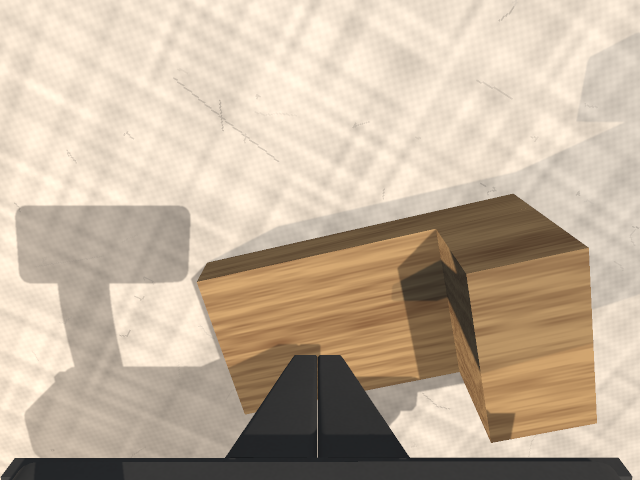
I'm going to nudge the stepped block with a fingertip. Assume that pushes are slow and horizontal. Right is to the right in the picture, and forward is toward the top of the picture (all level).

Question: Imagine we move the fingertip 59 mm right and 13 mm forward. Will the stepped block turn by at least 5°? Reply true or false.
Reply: false
